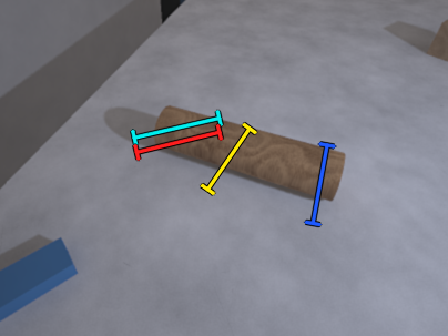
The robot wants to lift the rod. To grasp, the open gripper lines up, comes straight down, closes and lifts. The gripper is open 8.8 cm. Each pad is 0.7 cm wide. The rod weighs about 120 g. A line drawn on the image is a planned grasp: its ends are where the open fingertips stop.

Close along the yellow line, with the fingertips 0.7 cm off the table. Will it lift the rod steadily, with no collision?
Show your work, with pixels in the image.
Open fingertips: (207, 189) and (249, 128)
Way in: clear.
The fingers overlap it by 3.3 cm from their tips.
Width at the pads: 4.0 cm
Once gripped, the pads press on it about 5° from head-on.
Weight: about 120 g
Center of mass: (243, 149), 1.1 cm horizontally from the middle of where it's gripped
The pads can hold that.
Answer: Yes.
